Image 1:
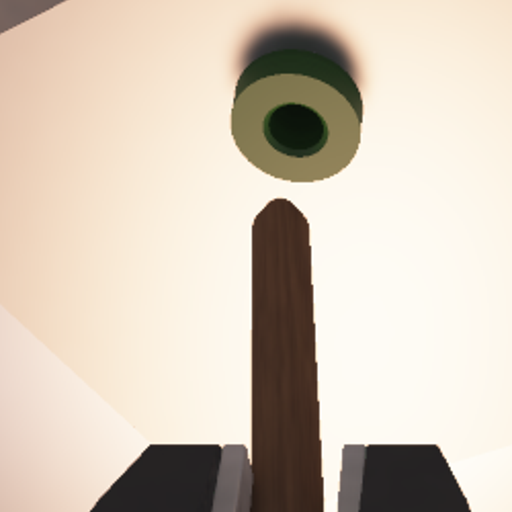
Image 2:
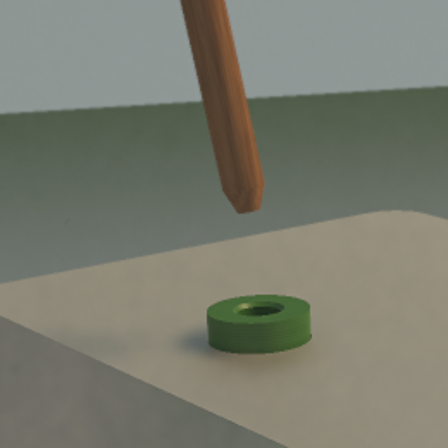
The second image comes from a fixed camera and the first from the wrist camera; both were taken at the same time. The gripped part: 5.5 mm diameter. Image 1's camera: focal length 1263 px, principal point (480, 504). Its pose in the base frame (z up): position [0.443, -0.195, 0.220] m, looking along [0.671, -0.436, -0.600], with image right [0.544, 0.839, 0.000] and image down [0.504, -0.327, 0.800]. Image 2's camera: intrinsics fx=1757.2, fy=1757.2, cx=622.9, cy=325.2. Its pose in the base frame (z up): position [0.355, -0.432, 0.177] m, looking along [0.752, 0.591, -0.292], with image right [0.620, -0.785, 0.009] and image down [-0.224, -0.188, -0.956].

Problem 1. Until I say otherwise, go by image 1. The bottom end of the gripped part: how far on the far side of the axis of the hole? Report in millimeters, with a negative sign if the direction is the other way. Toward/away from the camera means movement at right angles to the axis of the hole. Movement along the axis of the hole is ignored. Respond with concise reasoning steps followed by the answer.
Image 1: tip at (280, 211), hole at (295, 130)
Image 2: tip at (249, 211), hole at (258, 308)
Let g be the gap along the axis, d the offset away from image 1's camera, and s the offset to the right in image 1
s ≈ -0.3 mm
In image 1 it looks 7.7 mm out along the axis: 0.61 g + 0.79 d = 7.7
In image 2 it looks 12.7 mm out along the axis: 0.96 g - 0.03 d + 0.28 s = 12.7
Solving: g = 13.3 mm, d = -0.5 mm
Final answer: -0.5
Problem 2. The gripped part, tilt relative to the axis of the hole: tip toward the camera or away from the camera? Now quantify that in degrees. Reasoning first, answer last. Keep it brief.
Tip at (280, 211)
30 mm back along its center line: (285, 410)
If it were straight, that would be at (246, 450)
The difference has a component of 39.8 px toward the camera
At about 7.81 px/mm, that's 39.8 / 7.81 = 5.1 mm
Its tail end leans asin(5.1 / 30) = 10° that way, so its tip points away from the camera
Final answer: Away, 10°
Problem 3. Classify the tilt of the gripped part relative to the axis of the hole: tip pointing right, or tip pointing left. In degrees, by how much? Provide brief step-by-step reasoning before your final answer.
Tip at (280, 211)
30 mm back along its center line: (285, 410)
If it were straight, that would be at (246, 450)
The difference has a component of 32.6 px right
At about 12.44 px/mm, that's 32.6 / 12.44 = 2.6 mm
Its tail end leans asin(2.6 / 30) = 5° that way, so its tip points left
Final answer: Left, 5°
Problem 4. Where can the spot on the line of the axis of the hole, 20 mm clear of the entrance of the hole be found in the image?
(277, 262)
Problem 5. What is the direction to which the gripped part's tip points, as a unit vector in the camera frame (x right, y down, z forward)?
[-0.12, -0.70, 0.71]
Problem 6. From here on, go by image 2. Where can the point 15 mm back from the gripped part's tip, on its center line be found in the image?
(223, 97)
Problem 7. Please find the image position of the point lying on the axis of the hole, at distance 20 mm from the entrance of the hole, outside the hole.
(250, 160)
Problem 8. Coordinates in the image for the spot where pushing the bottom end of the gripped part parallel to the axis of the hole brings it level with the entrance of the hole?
(254, 309)
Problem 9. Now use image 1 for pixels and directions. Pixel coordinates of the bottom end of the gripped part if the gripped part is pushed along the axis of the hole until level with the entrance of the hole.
(292, 126)
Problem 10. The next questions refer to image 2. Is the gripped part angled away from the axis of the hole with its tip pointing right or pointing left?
Right
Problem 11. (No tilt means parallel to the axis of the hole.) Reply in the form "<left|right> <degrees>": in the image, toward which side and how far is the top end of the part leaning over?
left 9
